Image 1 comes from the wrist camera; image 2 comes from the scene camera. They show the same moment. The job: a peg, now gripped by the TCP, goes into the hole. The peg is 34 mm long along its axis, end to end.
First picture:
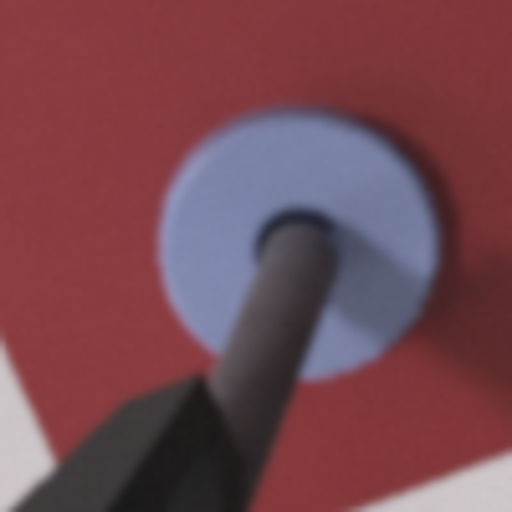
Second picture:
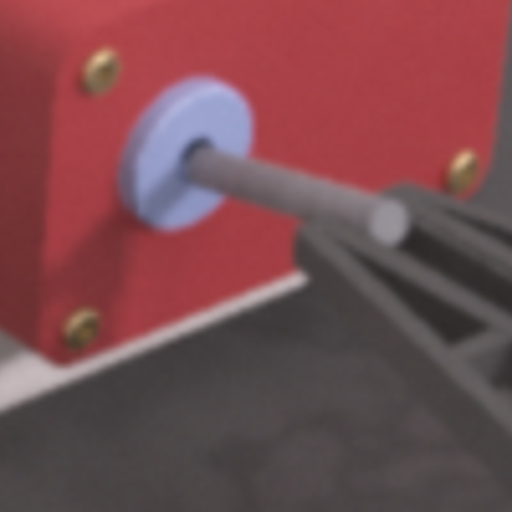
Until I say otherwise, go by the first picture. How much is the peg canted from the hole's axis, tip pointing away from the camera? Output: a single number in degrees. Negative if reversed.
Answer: -10.7
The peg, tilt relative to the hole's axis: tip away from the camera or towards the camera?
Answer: towards
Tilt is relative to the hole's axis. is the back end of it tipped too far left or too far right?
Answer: left
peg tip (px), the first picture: (302, 259)
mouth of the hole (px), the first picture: (299, 250)
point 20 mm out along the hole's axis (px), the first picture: (316, 365)
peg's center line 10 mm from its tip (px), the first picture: (268, 346)
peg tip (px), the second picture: (205, 167)
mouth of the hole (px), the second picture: (194, 160)
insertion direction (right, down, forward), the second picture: [-0.57, -0.50, 0.65]
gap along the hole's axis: 1.8 mm
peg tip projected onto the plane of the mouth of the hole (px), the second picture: (194, 161)
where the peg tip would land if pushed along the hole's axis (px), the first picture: (301, 250)
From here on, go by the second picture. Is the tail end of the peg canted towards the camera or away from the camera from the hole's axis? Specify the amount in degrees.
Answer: 16.5° towards
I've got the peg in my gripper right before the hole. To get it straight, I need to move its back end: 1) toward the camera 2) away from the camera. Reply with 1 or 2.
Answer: 2
